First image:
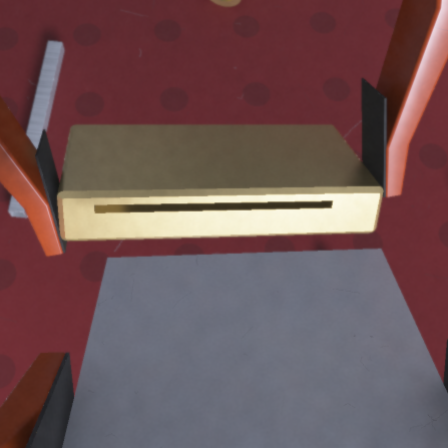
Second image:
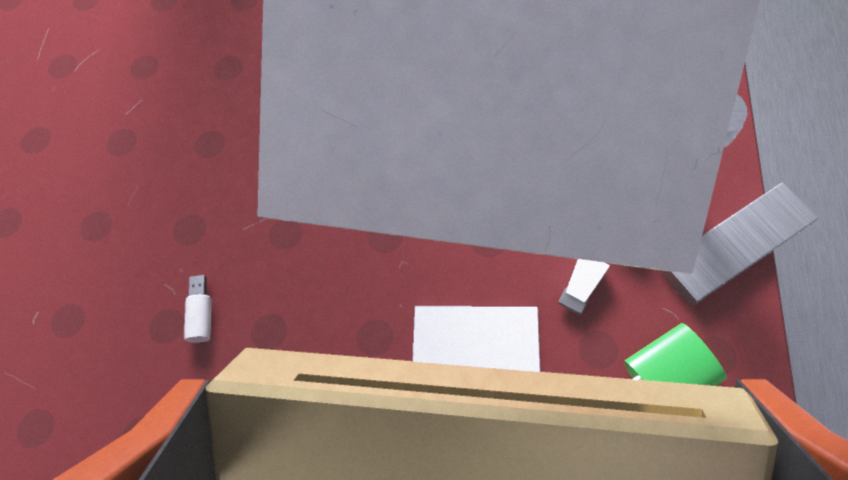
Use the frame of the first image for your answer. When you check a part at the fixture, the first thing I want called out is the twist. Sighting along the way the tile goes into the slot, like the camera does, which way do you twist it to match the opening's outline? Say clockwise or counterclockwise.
clockwise
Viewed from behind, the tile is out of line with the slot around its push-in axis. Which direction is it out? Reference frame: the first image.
Counterclockwise
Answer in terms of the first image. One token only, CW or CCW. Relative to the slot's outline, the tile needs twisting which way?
CW
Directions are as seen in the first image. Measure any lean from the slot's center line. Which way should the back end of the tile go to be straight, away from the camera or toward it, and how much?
Away from the camera, 2 degrees.
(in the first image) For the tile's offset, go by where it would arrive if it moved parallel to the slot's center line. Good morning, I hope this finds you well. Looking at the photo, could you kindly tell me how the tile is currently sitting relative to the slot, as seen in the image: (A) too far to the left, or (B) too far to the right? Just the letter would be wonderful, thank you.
B
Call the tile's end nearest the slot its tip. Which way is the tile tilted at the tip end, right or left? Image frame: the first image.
Right
